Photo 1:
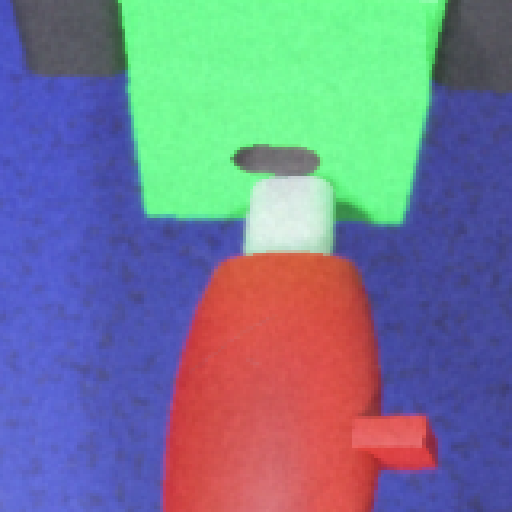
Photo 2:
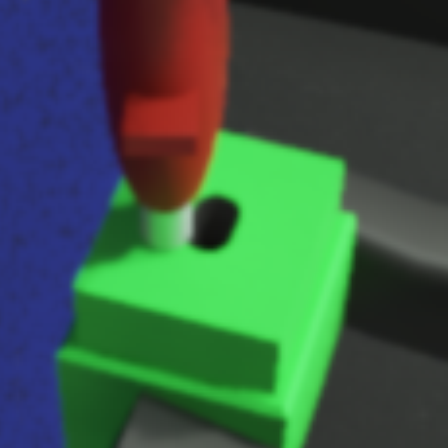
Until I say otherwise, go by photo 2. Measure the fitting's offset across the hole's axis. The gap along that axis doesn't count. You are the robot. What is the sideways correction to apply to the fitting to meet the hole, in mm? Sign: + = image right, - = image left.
+3.8 mm
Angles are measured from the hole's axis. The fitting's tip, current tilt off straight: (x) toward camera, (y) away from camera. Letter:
x
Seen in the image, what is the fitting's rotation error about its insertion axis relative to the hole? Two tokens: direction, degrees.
anticlockwise 17
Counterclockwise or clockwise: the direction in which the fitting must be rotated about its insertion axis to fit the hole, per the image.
clockwise
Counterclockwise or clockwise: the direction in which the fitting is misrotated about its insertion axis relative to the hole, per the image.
counterclockwise
